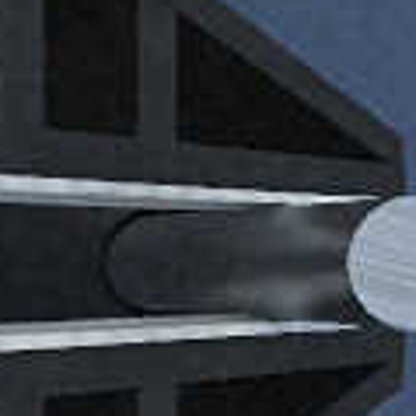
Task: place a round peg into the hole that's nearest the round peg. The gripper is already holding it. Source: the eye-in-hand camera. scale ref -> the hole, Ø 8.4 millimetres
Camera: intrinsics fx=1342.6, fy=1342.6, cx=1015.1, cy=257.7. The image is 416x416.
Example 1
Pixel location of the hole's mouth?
x=169, y=262

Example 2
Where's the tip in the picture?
x=161, y=262

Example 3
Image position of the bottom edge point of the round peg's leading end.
x=161, y=309

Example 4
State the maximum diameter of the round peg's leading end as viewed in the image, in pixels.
107 px

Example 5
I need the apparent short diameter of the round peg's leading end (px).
93 px

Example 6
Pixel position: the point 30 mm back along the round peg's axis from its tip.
x=327, y=262

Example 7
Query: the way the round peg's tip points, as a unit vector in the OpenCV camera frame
[-0.73, 0.00, 0.68]

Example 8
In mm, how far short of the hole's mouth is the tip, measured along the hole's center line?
Unclear when looking along the axis: about 0 to 7 mm. A look from the side would help.

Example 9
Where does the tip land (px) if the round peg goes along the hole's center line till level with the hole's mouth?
x=154, y=262

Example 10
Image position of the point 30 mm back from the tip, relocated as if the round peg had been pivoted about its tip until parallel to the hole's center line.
x=327, y=262
